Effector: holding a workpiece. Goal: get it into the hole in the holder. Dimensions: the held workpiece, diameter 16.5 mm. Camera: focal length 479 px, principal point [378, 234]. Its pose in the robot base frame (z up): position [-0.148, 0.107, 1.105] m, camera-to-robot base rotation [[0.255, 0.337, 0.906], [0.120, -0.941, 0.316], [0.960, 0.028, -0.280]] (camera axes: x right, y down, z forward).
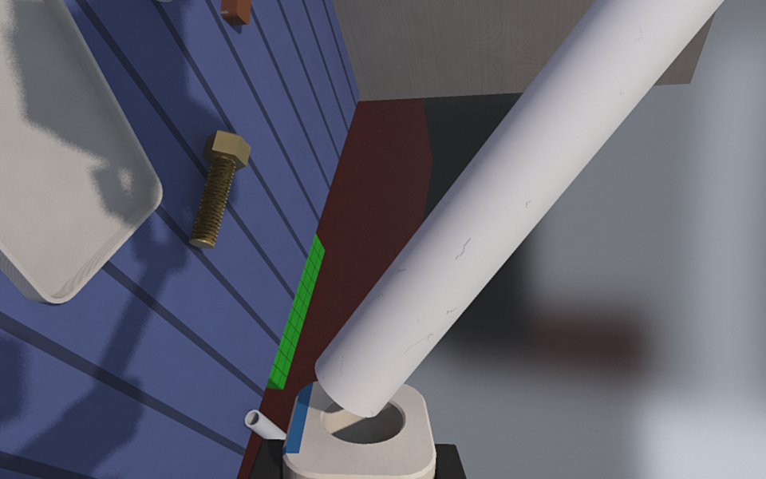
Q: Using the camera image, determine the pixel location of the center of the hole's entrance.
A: [363, 416]
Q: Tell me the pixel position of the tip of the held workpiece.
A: [348, 385]
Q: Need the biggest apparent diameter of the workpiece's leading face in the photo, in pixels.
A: 81 px
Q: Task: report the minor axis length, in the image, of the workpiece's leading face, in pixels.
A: 39 px
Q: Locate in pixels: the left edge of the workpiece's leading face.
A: [315, 364]
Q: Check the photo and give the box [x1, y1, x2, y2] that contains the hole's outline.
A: [322, 393, 403, 442]
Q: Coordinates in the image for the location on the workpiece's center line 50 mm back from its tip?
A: [504, 191]
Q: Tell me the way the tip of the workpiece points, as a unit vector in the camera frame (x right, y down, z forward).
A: [-0.59, 0.78, 0.21]
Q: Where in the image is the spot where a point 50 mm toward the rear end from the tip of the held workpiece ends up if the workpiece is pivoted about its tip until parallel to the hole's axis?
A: [358, 138]
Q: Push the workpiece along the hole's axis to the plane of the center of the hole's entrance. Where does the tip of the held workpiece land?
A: [347, 413]
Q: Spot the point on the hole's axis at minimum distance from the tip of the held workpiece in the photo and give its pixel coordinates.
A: [364, 387]
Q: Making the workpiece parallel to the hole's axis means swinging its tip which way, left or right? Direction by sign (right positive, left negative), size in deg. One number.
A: 33
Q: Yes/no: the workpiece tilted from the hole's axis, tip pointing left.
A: yes
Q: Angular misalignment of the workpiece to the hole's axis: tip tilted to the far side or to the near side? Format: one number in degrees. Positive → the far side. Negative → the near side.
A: 3
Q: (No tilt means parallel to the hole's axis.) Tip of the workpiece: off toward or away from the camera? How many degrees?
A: Away, 3°
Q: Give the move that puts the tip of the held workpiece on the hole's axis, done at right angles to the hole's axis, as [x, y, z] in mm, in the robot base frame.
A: [0.3, -0.2, 3.5]
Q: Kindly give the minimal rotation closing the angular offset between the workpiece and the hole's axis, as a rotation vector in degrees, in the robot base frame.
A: [-27, -17, 8]
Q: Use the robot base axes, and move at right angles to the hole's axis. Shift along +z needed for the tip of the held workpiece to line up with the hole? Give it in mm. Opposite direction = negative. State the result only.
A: 3.5
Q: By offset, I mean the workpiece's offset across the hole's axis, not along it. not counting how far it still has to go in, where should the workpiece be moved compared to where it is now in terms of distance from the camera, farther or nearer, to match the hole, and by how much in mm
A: nearer, 0.9 mm
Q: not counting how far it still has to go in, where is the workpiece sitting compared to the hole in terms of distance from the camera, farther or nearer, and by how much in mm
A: farther, 0.9 mm
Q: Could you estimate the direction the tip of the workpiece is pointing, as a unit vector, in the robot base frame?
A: [0.31, -0.74, -0.60]
